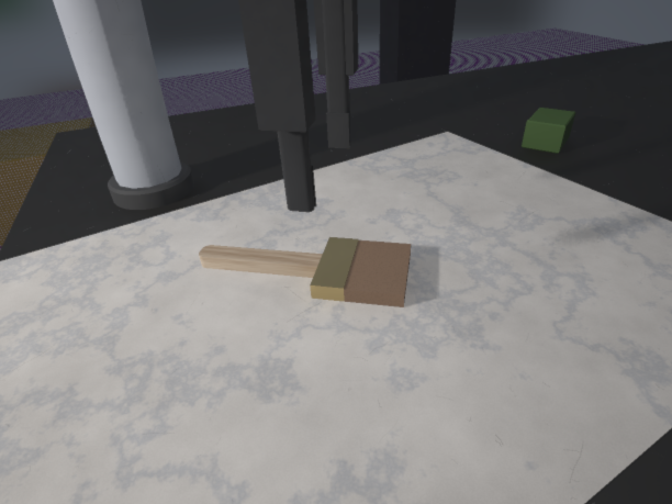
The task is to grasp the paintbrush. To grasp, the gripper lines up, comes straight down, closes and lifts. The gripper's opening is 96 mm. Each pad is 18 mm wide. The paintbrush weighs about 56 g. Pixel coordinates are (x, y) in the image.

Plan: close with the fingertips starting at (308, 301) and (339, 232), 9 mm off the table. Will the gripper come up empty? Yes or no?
No
